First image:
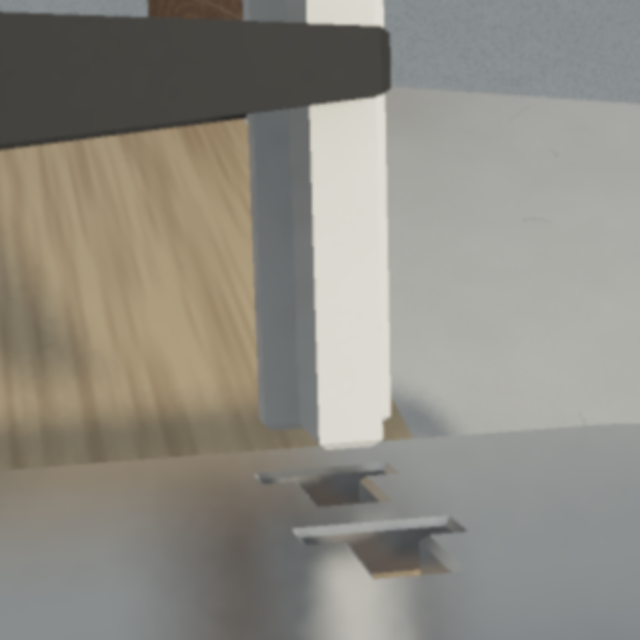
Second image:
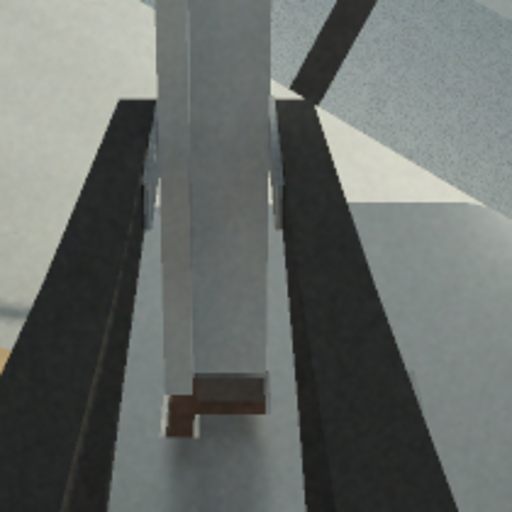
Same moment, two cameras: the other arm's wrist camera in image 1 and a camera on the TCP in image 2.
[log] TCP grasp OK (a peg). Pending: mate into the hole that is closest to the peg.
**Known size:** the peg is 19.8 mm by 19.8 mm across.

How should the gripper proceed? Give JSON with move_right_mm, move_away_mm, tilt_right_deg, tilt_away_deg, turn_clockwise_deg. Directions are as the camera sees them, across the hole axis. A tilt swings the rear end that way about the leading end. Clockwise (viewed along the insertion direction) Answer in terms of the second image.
{"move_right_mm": 0.0, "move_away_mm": 0.0, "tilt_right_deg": 0, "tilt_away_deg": 0, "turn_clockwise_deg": 0}
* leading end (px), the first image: (335, 434)
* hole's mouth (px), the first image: (336, 484)
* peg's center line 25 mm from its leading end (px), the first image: (330, 270)
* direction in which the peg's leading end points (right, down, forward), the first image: [0.05, 0.98, 0.19]
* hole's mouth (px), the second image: (217, 391)
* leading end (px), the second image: (216, 360)
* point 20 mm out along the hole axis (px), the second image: (215, 311)
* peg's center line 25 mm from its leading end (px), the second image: (216, 256)
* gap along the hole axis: 7.9 mm
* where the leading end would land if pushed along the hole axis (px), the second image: (217, 391)
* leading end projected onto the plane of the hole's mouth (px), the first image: (336, 484)
